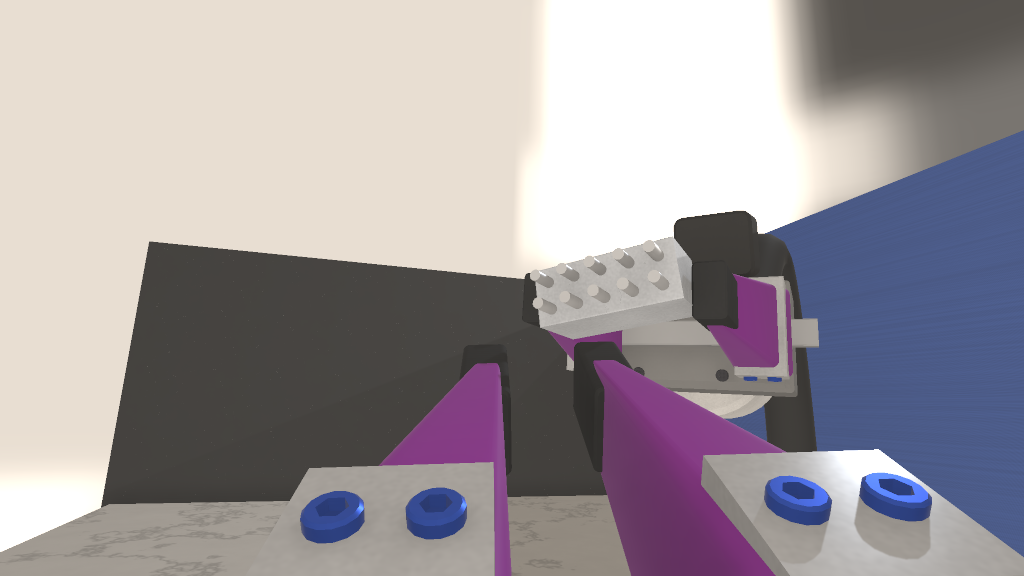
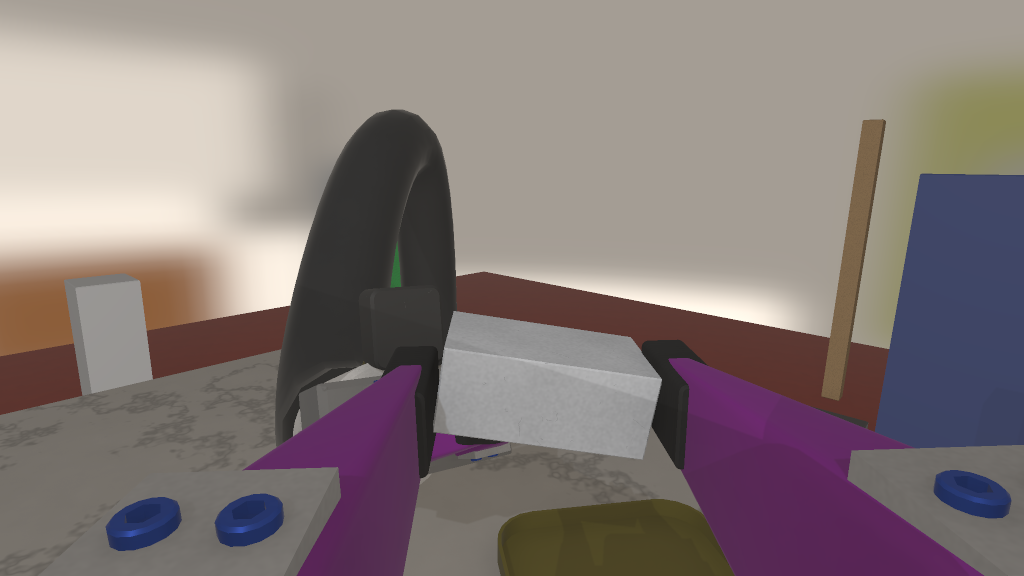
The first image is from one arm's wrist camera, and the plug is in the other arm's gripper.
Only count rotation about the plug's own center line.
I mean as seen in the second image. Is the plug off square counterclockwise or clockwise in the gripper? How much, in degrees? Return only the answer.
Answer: 10 degrees clockwise

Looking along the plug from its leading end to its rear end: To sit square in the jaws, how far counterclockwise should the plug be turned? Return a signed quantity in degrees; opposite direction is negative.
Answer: -10

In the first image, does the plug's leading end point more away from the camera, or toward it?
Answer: Toward
